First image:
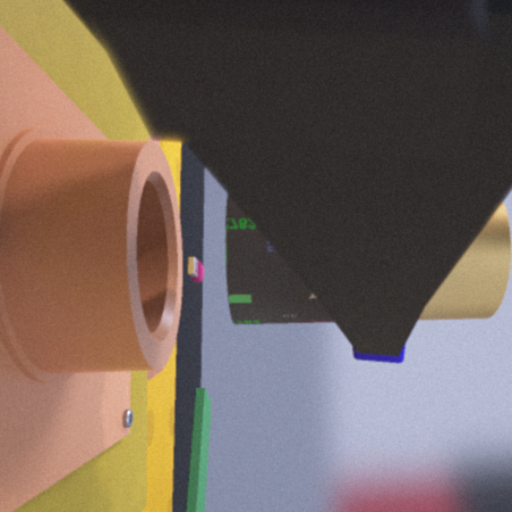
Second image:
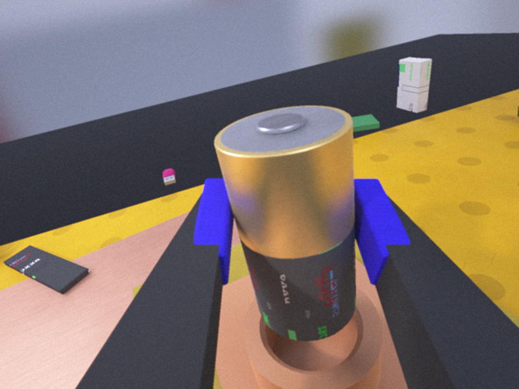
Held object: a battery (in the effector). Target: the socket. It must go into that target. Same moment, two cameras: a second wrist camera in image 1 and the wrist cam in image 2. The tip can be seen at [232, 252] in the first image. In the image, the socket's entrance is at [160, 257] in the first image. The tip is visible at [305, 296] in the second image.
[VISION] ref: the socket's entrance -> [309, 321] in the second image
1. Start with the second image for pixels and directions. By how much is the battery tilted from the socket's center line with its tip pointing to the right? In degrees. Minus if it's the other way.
0

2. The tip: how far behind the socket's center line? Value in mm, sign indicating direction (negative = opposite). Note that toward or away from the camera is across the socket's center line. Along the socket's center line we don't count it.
-1.9

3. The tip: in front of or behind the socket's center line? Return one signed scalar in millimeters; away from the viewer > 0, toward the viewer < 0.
-1.9

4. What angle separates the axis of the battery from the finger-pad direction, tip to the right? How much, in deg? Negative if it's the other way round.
+10
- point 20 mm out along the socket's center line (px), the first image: [250, 257]
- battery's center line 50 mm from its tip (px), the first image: [442, 252]
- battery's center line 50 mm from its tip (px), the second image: [286, 166]
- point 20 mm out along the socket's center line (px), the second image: [304, 284]
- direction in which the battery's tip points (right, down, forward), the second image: [0.18, 0.85, 0.50]
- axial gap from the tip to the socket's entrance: 16.1 mm
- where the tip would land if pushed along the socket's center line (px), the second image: [309, 326]
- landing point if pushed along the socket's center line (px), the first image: [158, 252]
